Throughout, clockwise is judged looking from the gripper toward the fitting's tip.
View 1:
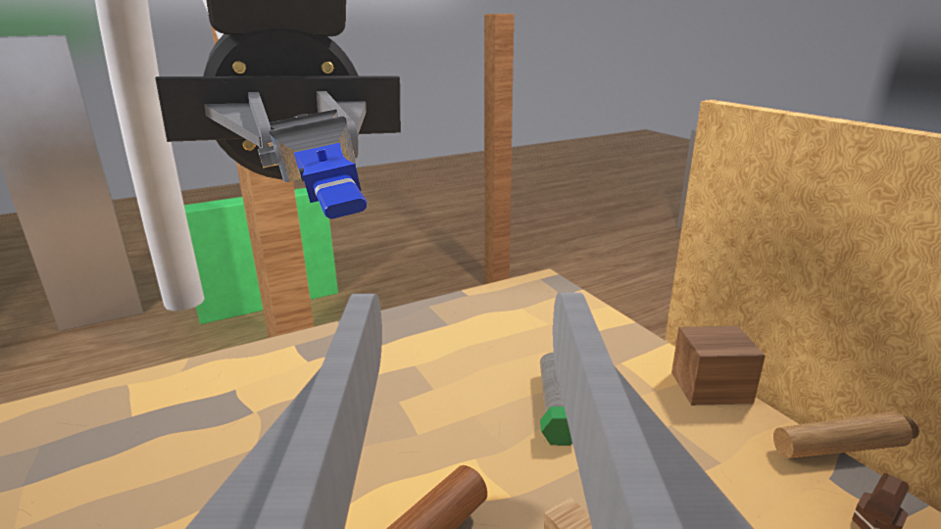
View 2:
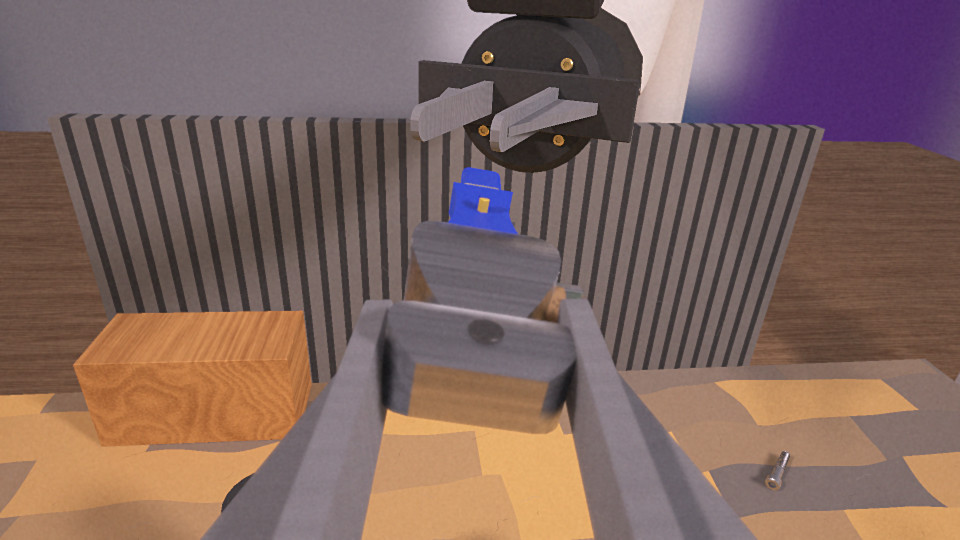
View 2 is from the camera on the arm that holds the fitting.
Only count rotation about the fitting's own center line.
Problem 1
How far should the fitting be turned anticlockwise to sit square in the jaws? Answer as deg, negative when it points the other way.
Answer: 10
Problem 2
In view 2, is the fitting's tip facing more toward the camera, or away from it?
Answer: Away
